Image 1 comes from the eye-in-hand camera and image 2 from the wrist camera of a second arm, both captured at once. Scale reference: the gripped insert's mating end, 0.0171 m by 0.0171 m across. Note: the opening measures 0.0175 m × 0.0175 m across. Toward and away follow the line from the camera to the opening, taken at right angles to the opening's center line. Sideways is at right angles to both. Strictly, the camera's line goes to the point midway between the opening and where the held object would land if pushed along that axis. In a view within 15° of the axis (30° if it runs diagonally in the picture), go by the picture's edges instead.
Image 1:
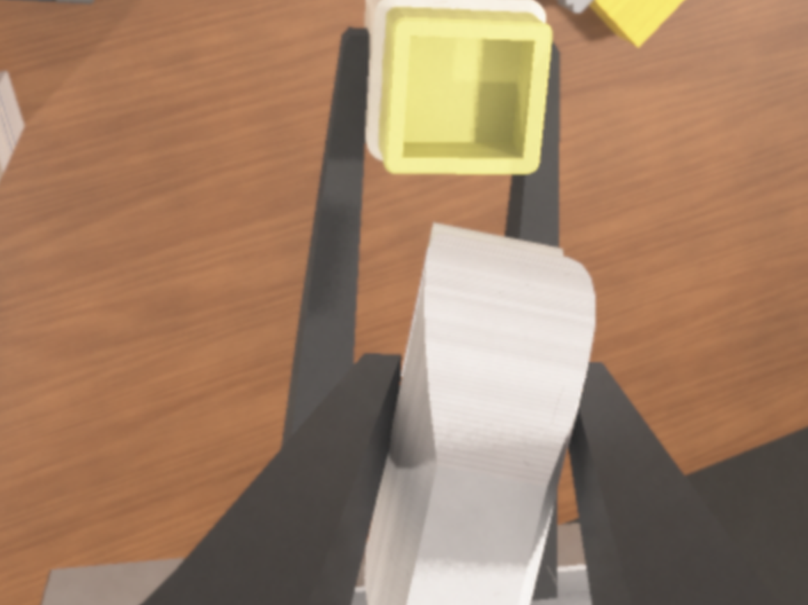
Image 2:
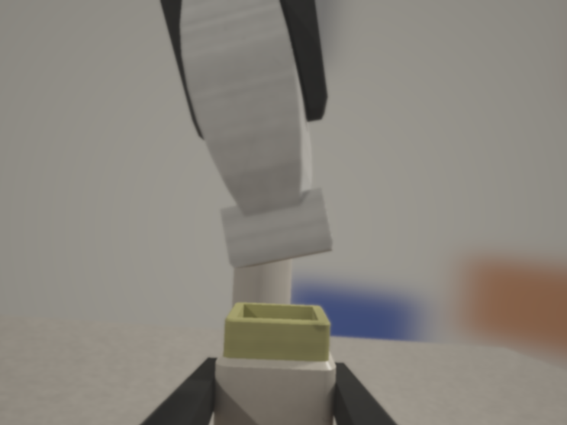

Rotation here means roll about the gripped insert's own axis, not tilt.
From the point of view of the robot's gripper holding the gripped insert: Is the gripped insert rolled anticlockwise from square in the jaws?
No
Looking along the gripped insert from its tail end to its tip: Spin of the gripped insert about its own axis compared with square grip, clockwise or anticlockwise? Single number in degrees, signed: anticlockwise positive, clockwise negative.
-9
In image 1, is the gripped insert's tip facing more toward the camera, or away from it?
Away
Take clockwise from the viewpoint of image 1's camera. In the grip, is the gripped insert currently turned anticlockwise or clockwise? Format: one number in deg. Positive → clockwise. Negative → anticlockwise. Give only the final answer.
9
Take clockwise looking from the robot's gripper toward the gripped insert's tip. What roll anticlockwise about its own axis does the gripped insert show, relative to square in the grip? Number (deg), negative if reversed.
-9
